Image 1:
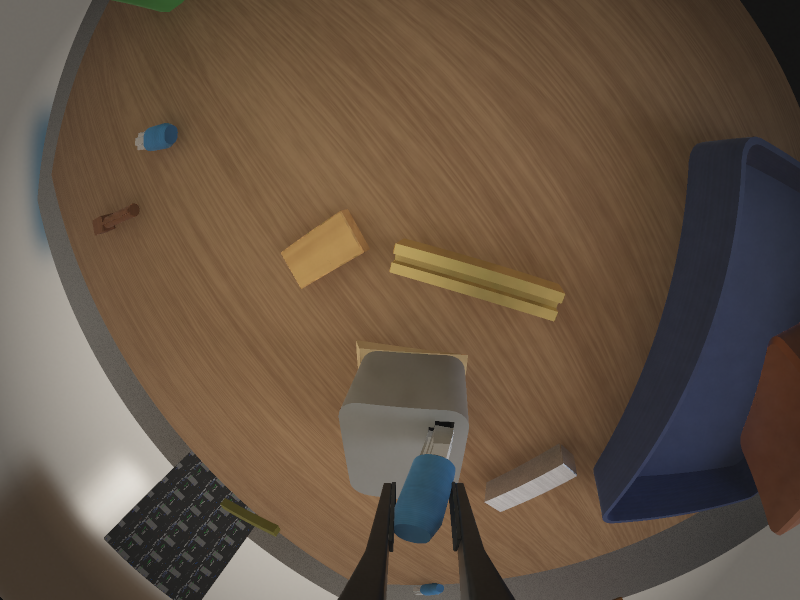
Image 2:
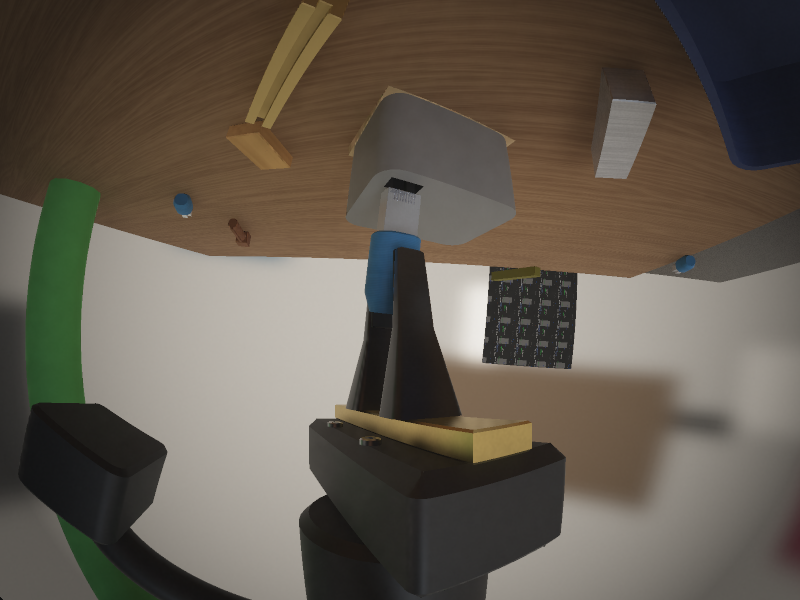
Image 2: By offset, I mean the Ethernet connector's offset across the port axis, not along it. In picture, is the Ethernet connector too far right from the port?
No
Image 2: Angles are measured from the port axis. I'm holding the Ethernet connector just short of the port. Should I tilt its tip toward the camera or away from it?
Away from the camera.
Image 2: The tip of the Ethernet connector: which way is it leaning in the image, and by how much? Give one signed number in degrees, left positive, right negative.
-4°
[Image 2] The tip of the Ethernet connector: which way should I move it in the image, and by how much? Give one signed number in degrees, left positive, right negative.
4°
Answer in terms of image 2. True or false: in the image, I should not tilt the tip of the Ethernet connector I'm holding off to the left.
False
